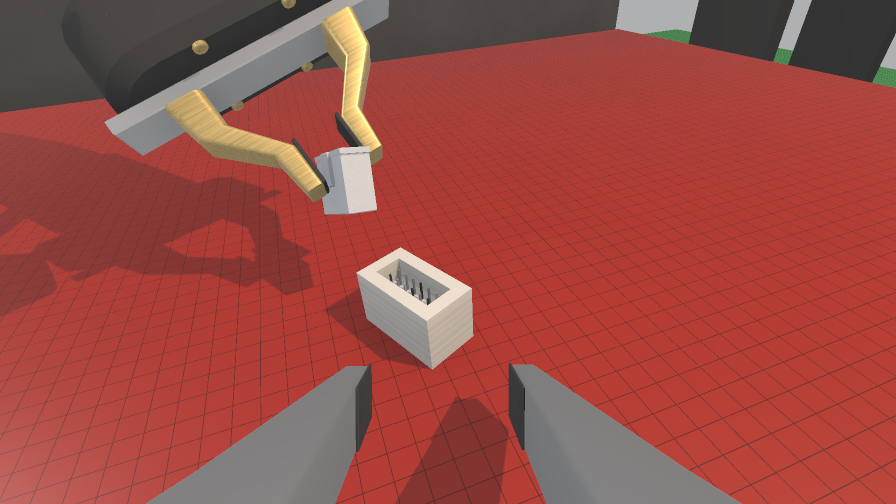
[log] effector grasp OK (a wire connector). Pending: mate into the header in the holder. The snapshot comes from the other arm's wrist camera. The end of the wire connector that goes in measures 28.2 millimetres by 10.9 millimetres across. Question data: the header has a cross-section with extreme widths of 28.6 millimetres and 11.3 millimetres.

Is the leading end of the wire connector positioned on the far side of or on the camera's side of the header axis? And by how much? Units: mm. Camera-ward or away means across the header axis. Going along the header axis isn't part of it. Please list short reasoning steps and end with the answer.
Leading end at [349, 212], header at [412, 280]
Gap along the axis ≈ 16.9 mm
Pushed straight in, it lands at [357, 248]
Its miss has a component of 40.9 px away from the camera
Scale that way ≈ 1.5 px/mm
Offset = 40.9 / 1.5 = 27.3 mm
=> Far side, 27.3 mm
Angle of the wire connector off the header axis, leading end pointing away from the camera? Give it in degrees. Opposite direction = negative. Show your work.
If it were straight, the wire connector would be seen about 61° from end-on
It's seen about 88° from end-on
Its rear end leans 88 - 61 = 27° away from the camera, so its leading end points towards the camera
=> -27
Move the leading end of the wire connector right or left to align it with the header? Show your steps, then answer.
Leading end at [349, 212], header at [412, 280]
Gap along the axis ≈ 16.9 mm
Pushed straight in, it lands at [357, 248]
Its miss has a component of 48.3 px left
Scale that way ≈ 2.6 px/mm
Offset = 48.3 / 2.6 = 18.6 mm
=> Right
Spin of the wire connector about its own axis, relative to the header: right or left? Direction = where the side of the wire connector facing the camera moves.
Left
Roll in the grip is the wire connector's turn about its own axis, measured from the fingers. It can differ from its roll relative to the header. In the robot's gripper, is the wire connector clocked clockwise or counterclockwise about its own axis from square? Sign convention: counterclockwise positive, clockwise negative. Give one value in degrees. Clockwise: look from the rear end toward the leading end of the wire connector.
13
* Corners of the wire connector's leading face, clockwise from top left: [324, 214], [350, 211], [377, 210], [349, 214]
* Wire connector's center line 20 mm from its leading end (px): [341, 160]
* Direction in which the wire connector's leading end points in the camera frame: [0.12, 0.98, 0.15]
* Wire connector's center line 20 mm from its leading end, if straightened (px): [339, 164]
